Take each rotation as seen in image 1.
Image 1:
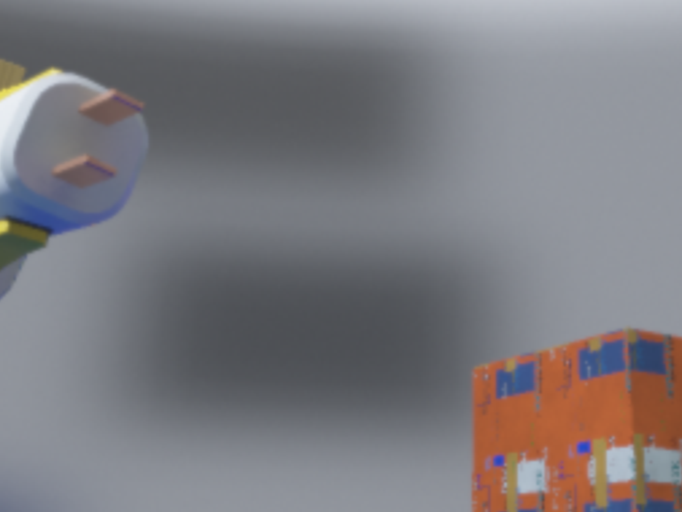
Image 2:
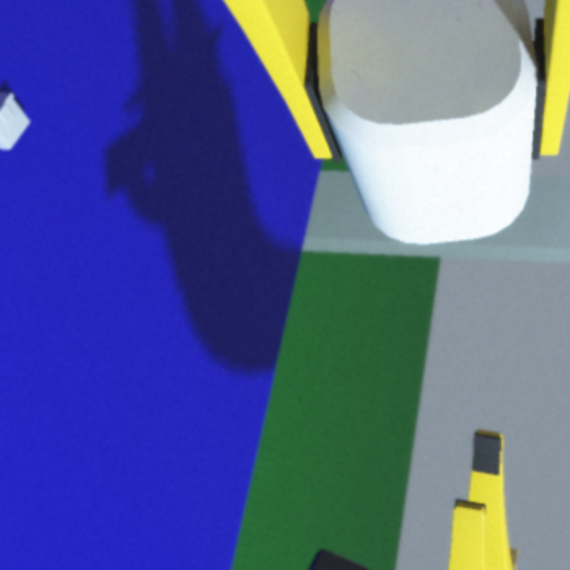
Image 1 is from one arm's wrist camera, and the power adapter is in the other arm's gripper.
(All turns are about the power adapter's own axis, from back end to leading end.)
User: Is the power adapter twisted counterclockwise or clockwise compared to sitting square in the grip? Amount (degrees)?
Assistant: 6° clockwise
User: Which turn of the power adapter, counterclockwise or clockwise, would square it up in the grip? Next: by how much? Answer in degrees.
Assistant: 6° counterclockwise
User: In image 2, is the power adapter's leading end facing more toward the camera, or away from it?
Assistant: Away
